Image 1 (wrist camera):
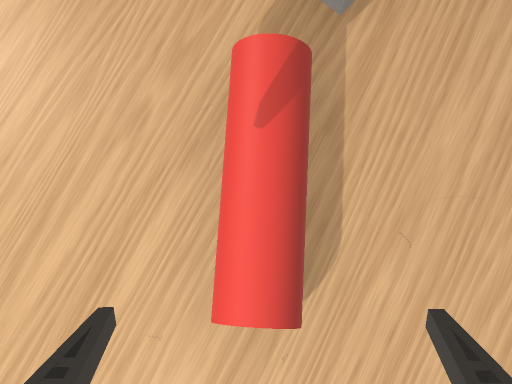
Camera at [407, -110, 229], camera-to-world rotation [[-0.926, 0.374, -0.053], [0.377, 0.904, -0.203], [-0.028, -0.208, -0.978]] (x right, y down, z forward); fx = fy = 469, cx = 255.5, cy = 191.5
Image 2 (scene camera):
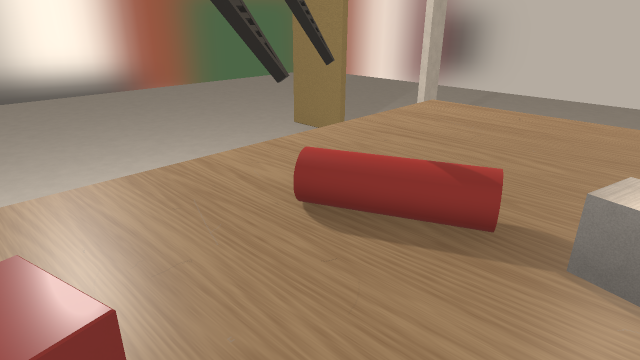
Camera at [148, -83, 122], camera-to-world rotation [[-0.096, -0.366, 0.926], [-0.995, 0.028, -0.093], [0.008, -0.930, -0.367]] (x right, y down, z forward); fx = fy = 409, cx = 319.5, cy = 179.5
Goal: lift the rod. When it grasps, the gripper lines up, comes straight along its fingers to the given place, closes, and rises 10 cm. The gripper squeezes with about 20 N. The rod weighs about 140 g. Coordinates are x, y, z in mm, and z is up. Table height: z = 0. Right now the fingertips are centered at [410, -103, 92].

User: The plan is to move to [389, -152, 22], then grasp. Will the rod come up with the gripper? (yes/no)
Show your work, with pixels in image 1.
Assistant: Open fingertips: [175, 188] and [369, 188]
Their height above the table: 22 mm
Way in: clear.
The fingers overlap it by 23 mm from their tips.
Width at the pads: 38 mm
Once gripped, the pads press on it head-on.
Weight: about 140 g
Center of mass: [264, 181]
The pads can hold that.
Answer: yes

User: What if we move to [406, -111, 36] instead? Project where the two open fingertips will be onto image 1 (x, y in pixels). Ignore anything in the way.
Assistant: [163, 287] and [381, 288]

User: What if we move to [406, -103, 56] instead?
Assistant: [156, 307] and [403, 308]
